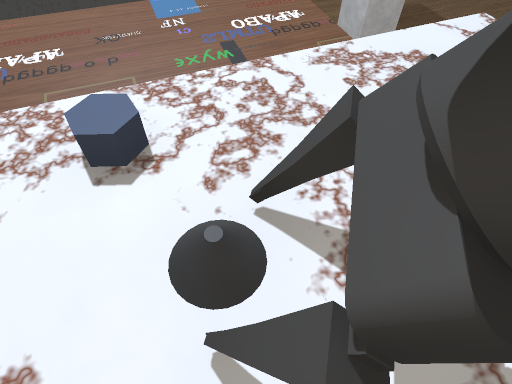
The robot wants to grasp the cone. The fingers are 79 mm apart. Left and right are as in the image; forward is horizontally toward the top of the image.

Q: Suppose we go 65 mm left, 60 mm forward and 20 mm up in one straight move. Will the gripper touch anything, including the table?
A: No.
